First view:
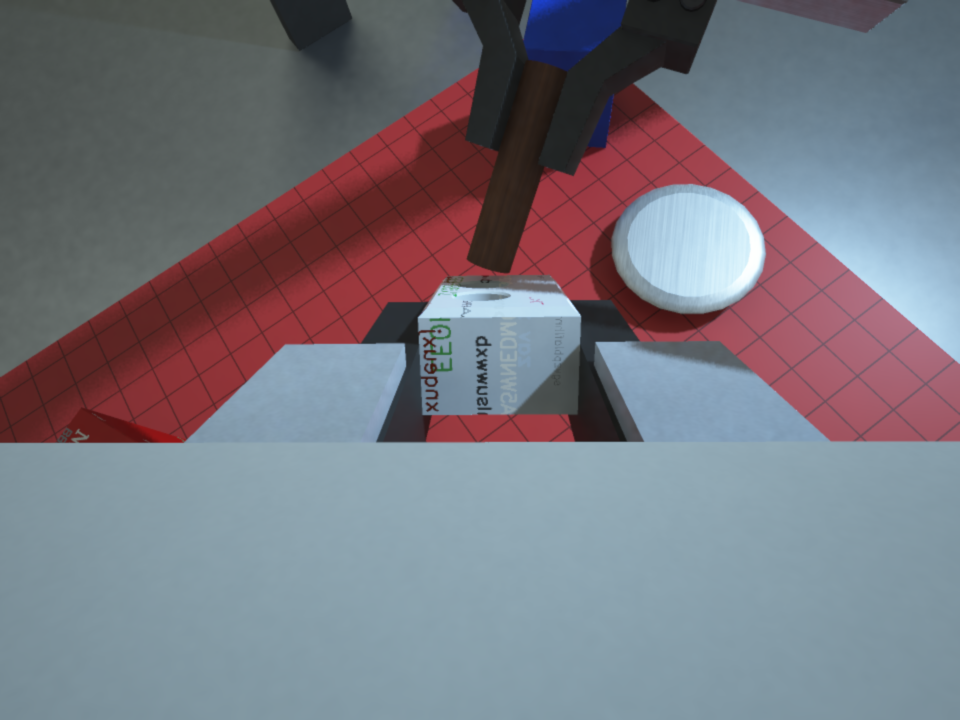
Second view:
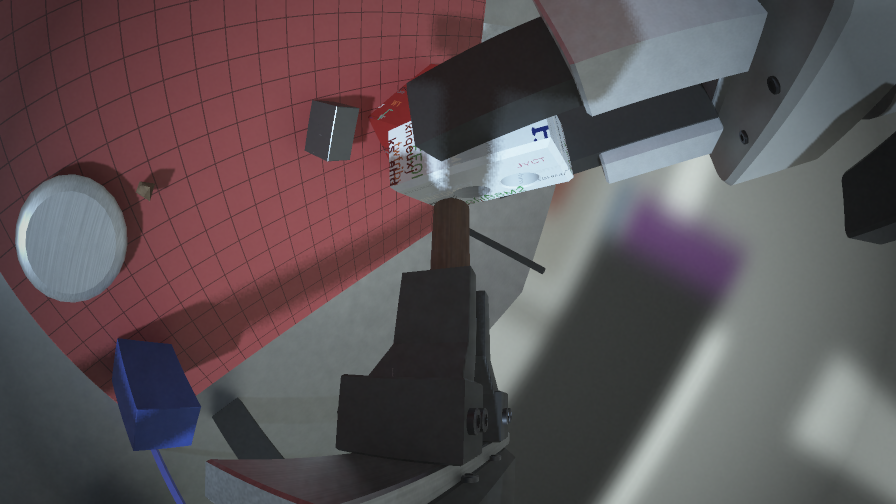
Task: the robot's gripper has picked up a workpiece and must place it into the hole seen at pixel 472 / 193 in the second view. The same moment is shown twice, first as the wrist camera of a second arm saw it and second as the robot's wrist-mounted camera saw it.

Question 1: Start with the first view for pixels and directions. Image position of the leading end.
(488, 265)
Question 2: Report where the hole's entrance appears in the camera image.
(483, 284)
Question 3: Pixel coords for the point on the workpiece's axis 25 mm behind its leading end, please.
(516, 175)
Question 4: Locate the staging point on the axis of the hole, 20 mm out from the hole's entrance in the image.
(481, 206)
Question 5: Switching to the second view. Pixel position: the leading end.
(451, 208)
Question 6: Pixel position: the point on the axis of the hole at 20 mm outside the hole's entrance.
(477, 249)
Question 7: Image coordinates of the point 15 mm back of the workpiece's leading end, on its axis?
(450, 245)
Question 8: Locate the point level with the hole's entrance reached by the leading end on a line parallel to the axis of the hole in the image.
(450, 197)
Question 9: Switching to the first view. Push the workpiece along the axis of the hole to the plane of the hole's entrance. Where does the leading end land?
(488, 280)
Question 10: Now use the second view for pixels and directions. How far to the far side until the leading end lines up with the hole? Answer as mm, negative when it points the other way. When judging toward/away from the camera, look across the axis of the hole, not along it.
-2
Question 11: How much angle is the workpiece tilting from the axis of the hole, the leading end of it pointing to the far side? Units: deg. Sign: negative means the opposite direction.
18
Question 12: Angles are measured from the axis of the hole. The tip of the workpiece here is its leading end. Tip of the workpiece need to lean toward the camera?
Yes
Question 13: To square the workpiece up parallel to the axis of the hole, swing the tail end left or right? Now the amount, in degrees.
right, 5°
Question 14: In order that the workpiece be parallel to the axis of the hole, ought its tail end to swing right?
yes
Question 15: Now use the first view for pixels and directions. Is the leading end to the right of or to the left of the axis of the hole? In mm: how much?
right, 1 mm
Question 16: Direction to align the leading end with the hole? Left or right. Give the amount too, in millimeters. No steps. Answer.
left, 1 mm
